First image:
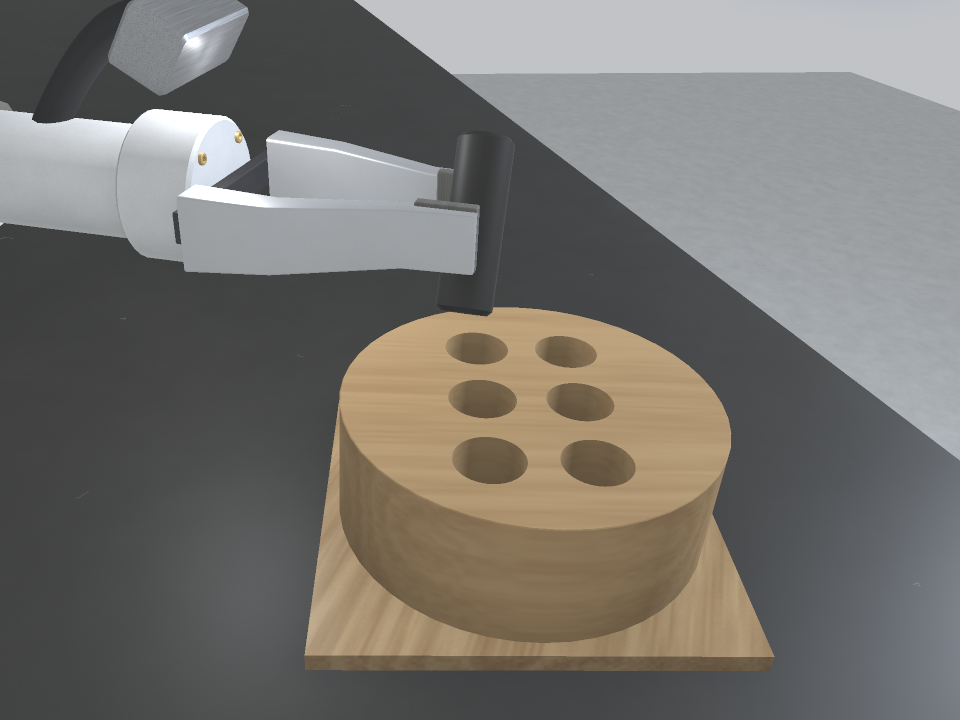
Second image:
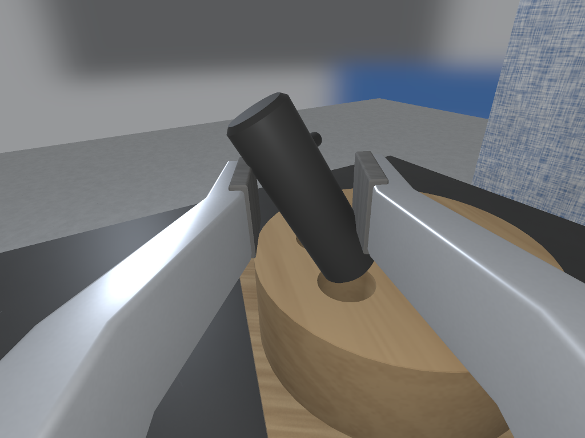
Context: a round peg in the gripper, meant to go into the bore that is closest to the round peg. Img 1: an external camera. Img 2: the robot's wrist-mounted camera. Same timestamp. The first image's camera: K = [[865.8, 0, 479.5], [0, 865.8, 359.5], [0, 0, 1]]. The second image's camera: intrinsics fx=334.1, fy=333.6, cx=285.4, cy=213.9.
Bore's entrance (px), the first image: (476,348)
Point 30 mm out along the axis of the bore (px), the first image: (482,282)
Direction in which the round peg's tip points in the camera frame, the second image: [0.51, 0.75, 0.43]
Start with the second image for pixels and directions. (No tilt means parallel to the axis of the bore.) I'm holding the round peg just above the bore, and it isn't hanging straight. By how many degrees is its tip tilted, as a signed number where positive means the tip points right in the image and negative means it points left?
28°
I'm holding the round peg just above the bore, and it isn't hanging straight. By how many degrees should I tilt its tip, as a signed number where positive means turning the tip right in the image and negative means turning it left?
-28°
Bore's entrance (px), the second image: (346,281)
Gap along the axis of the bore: 14.9 mm
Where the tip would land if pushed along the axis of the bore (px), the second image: (347,292)
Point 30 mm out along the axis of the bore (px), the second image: (351,223)
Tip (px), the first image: (463,313)
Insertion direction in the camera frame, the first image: [-0.08, 0.85, 0.51]
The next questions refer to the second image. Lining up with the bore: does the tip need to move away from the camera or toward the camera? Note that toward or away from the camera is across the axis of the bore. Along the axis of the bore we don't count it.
Away
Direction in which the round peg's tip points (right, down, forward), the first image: [-0.13, 0.99, 0.03]
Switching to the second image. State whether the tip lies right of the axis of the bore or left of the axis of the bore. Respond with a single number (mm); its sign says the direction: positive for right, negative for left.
1.0
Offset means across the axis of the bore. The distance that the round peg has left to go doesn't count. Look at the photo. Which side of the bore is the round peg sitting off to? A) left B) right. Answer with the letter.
B
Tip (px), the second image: (350,263)
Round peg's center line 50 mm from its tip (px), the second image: (287,163)
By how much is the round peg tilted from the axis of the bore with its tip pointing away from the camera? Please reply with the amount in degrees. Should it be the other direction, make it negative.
8
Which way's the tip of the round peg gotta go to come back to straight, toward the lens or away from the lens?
Toward
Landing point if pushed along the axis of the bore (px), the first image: (460,345)
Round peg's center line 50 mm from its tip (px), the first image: (480,189)
